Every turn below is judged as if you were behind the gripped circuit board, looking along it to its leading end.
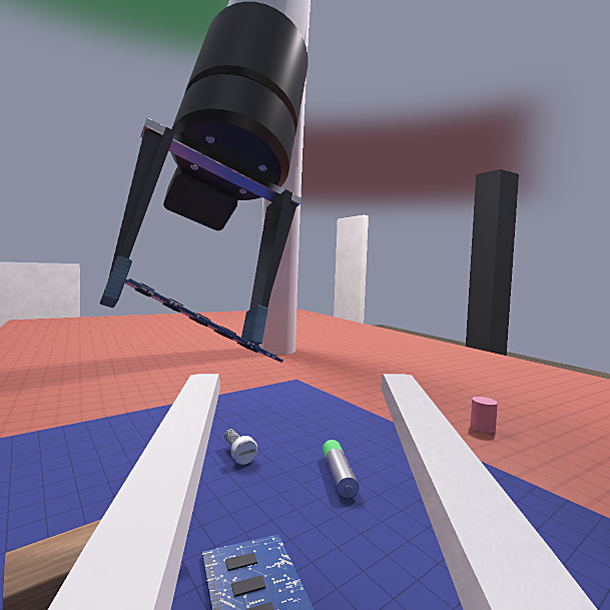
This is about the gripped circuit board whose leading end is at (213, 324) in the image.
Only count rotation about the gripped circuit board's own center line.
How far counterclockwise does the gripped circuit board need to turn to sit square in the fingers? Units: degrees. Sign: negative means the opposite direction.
-10
